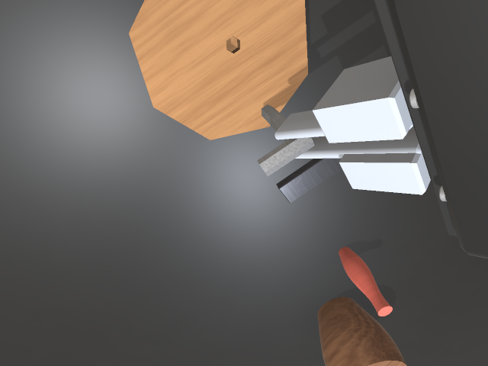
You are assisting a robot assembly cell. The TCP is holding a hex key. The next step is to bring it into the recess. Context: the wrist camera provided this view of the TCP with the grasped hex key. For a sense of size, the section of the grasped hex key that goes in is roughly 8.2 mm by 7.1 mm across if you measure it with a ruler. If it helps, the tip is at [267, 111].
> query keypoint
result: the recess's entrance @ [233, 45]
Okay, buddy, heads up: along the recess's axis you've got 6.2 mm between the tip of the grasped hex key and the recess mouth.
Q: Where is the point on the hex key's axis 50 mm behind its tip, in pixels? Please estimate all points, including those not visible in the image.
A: [296, 139]

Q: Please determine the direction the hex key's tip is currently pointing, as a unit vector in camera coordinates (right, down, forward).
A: [-0.17, -0.45, 0.88]

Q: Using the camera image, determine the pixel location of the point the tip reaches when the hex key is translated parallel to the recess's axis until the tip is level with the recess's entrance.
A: [264, 108]

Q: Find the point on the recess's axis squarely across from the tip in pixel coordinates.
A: [235, 45]

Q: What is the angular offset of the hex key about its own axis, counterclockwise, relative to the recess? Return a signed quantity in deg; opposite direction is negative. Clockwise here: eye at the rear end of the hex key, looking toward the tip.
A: 0

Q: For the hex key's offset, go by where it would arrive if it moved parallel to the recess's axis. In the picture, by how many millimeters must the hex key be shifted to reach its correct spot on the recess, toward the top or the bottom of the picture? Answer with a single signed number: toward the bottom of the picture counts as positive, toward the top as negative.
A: -35.0 mm

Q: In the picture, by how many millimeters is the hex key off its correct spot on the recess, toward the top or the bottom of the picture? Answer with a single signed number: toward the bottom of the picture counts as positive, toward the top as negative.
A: +35.0 mm

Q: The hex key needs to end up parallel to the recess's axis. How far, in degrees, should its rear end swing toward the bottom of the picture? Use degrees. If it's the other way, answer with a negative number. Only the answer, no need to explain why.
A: 2

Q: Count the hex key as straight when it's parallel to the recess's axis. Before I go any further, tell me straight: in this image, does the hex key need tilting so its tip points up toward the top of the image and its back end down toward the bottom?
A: Yes
